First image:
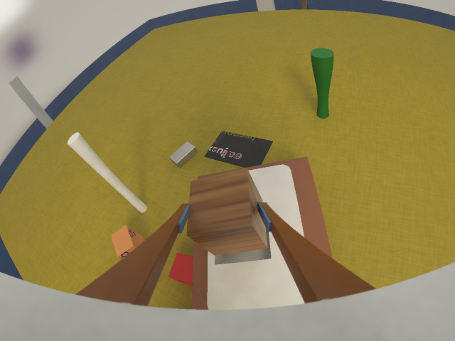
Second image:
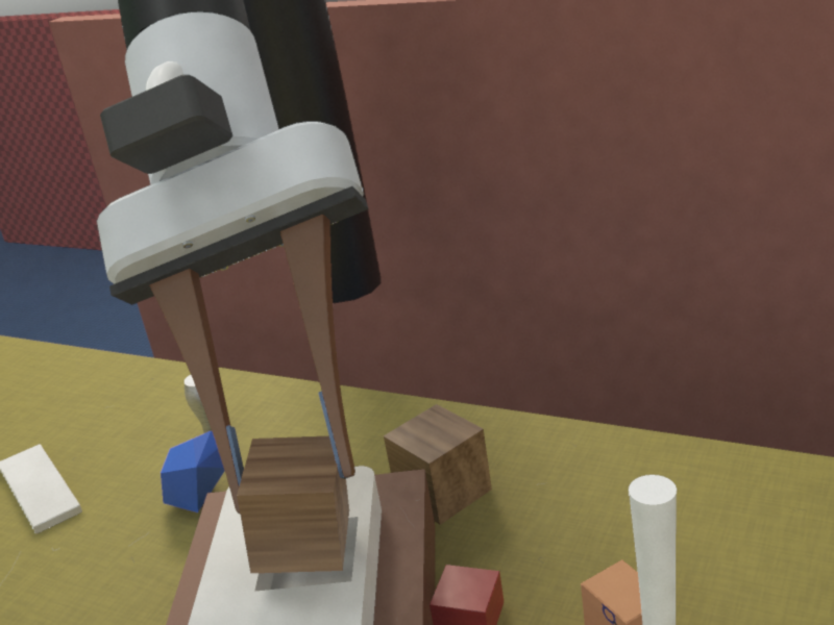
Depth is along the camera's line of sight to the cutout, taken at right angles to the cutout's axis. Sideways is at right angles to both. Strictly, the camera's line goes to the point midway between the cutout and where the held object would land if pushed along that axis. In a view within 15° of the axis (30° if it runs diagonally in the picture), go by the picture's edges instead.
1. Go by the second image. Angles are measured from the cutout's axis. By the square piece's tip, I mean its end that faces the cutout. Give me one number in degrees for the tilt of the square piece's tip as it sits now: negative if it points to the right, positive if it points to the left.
+5°
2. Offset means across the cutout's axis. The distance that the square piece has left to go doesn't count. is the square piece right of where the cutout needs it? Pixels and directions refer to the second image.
no
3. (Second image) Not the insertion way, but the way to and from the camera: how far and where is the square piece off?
3.0 mm too close to the camera
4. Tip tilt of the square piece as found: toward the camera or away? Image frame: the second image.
As found, the tip is tilted 2° away from the camera.
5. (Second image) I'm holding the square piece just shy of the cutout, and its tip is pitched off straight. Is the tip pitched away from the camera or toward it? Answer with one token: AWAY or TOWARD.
AWAY
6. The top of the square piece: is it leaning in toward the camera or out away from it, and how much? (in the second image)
In toward the camera, 2 degrees
